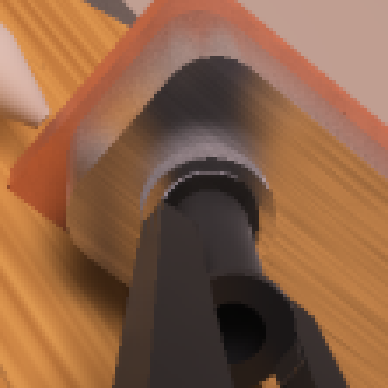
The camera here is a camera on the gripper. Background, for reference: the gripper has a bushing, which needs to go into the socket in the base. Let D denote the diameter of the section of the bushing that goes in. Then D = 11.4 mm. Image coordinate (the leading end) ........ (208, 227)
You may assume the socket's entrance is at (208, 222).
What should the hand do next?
It's lined up and straight, so push it straight in.
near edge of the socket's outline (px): (198, 175)
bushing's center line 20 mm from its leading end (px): (221, 286)
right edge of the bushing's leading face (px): (247, 218)
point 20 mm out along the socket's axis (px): (221, 280)
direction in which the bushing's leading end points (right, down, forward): [-0.04, -0.31, 0.95]
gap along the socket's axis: 2.5 mm
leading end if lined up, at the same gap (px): (210, 228)
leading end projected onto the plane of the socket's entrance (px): (207, 220)
